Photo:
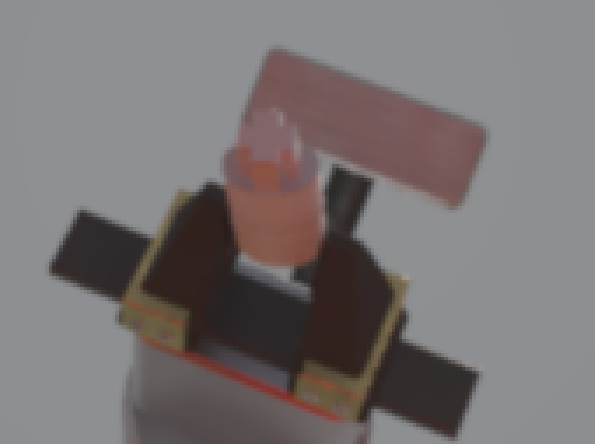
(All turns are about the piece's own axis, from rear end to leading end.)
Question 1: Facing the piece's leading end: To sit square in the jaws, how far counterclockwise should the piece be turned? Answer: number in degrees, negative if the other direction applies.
-18.8
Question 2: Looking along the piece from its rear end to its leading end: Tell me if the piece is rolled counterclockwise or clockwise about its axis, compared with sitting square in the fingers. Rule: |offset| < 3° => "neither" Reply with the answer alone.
Clockwise
